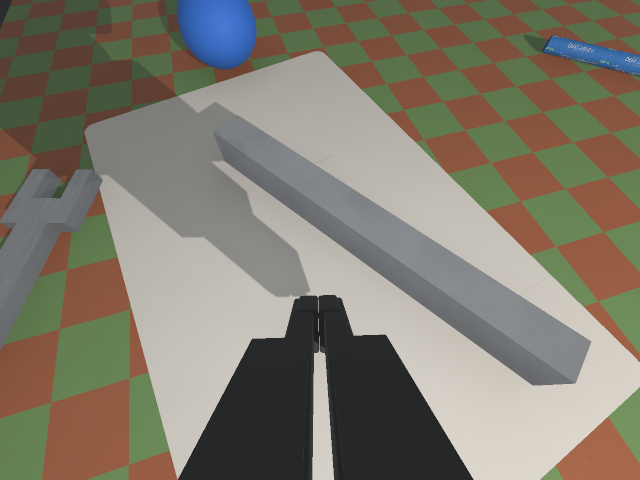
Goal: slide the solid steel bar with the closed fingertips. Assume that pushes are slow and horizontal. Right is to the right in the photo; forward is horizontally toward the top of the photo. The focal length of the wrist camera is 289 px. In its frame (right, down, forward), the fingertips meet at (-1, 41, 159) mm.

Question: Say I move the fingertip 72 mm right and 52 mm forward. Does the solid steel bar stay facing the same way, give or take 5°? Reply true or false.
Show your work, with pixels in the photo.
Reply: The push goes from (318, 314) to (431, 232).
In the photo, it goes mostly right.
The center of mass is at (361, 228). Projected to the push's height, it's at (362, 222).
The push's line passes below the center of mass.
Pushing right, below the center of mass, turns it counterclockwise.
Answer: false
